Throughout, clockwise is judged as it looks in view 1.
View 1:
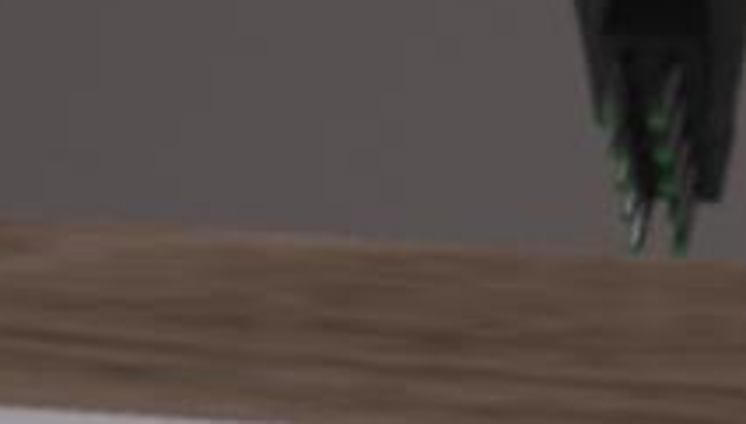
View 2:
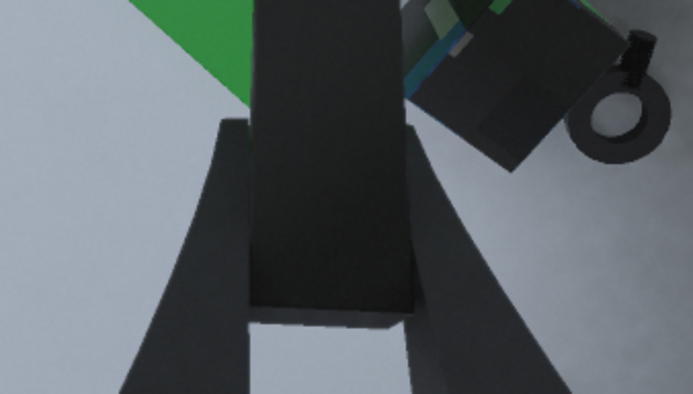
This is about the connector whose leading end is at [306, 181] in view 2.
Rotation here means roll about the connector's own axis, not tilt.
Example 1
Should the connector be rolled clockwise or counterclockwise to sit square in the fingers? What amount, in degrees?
clockwise, 1 deg

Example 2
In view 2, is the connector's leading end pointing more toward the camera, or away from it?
away
